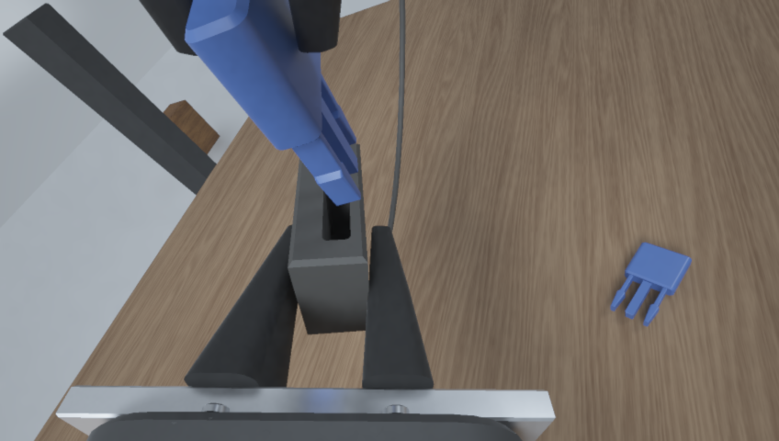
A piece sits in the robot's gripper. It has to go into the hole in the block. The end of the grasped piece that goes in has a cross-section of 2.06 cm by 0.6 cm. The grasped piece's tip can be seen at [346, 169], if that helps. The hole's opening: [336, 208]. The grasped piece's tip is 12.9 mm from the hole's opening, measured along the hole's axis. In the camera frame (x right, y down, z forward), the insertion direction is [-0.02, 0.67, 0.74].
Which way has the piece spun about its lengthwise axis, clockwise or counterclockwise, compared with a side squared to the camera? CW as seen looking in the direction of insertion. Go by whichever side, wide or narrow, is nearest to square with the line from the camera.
clockwise
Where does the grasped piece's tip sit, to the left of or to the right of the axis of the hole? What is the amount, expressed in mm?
3.4 mm right
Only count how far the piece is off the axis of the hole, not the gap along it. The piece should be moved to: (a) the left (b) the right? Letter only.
a
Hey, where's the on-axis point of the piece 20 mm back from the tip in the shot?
[306, 108]
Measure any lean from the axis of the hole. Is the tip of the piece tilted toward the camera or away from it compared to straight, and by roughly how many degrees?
Away from the camera, 11.1°
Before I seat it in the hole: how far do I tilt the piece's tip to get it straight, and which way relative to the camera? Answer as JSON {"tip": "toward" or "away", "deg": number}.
{"tip": "toward", "deg": 11.1}
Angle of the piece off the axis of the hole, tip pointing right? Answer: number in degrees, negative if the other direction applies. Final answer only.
19.4
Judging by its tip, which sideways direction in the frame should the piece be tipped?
Left
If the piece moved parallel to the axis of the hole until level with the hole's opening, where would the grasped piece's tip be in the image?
[349, 208]
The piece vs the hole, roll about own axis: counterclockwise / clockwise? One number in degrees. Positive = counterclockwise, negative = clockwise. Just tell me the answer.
-1.0
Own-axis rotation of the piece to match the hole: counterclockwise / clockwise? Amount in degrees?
1.0 deg counterclockwise
